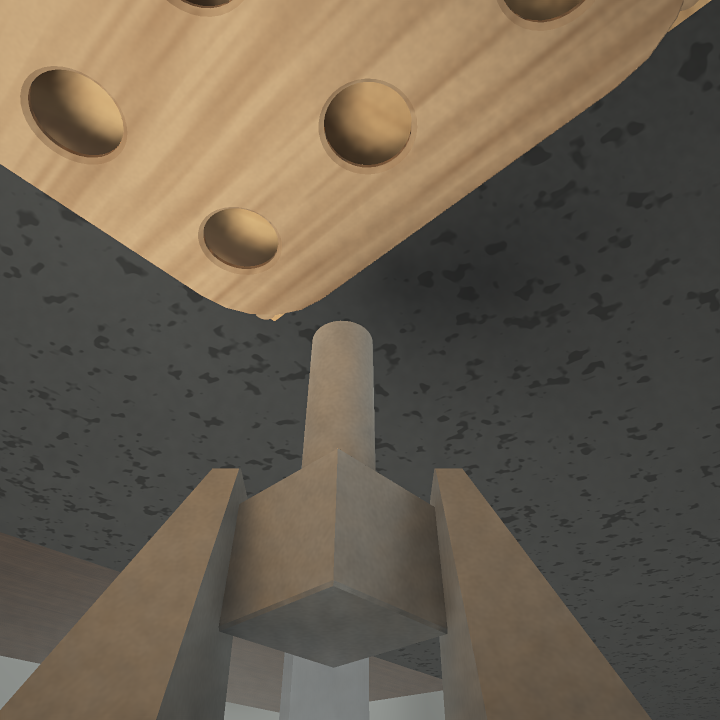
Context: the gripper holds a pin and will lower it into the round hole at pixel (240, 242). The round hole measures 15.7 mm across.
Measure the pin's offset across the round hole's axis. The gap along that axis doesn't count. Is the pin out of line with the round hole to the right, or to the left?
right
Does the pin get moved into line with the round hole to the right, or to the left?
left
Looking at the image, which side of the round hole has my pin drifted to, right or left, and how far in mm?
Right, 24.8 mm
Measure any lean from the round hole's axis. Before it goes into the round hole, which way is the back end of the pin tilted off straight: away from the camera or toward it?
The back end is tilted 3° toward the camera.
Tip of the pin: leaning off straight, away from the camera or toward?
Away
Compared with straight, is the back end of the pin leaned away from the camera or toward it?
Toward the camera
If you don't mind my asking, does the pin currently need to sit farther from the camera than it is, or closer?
closer
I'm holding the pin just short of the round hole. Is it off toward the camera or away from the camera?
It's off away from the camera.
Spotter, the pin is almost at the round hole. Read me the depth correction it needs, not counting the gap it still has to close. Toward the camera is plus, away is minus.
+18.7 mm
